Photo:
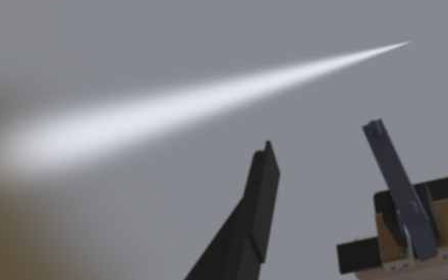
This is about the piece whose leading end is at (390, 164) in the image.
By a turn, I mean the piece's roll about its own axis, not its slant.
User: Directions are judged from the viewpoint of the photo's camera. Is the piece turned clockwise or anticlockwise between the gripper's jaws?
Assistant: anticlockwise
